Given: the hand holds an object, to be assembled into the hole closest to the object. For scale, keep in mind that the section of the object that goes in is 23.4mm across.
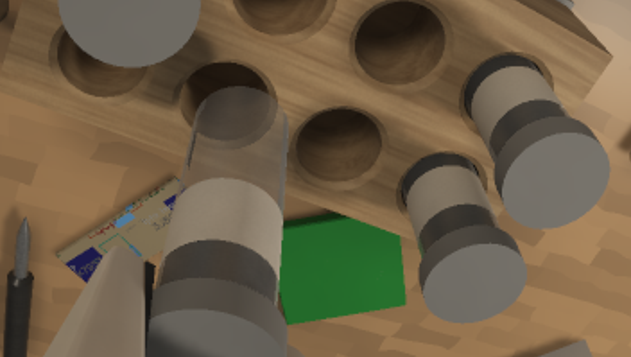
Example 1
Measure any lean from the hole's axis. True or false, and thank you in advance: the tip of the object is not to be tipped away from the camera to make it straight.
False

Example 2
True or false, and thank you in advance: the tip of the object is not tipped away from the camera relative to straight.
True

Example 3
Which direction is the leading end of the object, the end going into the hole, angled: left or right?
right

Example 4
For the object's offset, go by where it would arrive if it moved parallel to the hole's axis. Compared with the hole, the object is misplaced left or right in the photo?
Right

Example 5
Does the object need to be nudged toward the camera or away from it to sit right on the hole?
Away from it

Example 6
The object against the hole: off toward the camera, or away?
toward the camera
